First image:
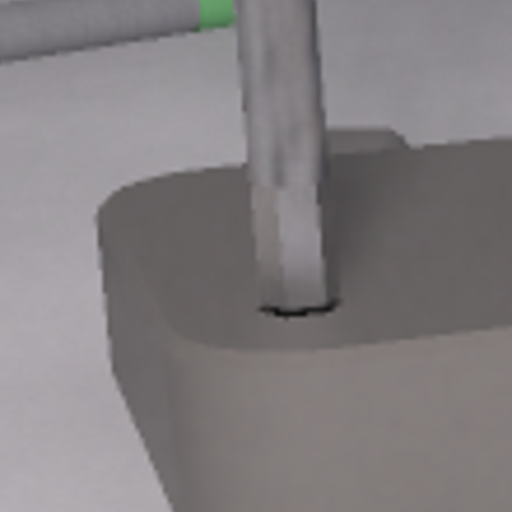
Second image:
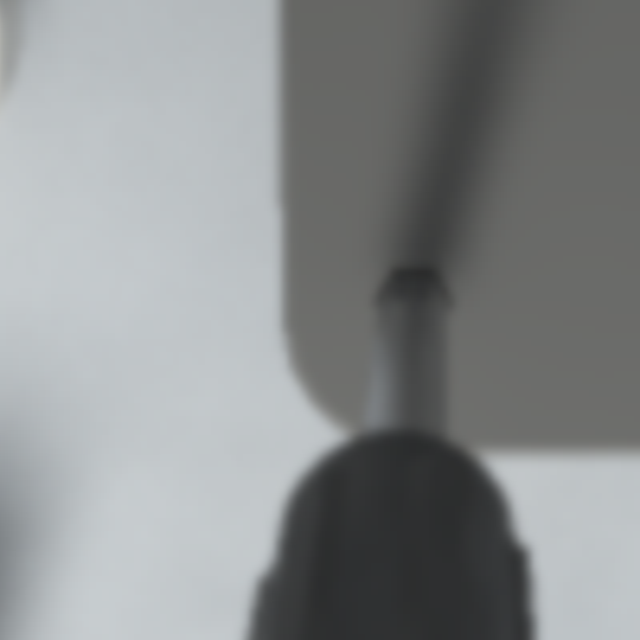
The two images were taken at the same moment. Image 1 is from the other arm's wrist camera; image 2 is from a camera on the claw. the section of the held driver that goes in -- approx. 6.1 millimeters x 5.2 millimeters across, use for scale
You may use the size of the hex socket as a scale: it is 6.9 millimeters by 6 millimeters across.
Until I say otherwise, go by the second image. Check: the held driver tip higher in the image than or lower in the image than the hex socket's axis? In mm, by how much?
0.0 mm
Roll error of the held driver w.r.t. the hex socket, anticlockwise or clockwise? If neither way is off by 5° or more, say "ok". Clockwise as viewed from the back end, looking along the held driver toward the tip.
ok
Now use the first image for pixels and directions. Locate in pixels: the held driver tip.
(300, 303)
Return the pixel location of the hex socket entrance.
(301, 305)
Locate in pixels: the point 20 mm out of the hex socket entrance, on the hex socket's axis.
(279, 51)
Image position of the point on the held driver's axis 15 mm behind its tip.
(284, 114)
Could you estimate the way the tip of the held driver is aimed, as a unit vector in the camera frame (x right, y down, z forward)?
[0.02, 0.96, 0.29]
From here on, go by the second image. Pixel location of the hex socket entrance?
(413, 302)
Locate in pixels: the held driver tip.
(413, 303)
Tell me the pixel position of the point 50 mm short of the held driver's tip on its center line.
(401, 487)
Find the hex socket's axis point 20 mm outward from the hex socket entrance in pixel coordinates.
(410, 365)
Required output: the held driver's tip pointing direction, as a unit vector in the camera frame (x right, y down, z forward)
[0.01, -0.26, 0.97]
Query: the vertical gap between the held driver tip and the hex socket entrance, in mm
0.2 mm
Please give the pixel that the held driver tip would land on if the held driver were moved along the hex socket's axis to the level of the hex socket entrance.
(413, 302)
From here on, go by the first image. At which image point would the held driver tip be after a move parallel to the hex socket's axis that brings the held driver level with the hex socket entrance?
(301, 305)
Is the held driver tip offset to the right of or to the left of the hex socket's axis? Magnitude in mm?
0.0 mm
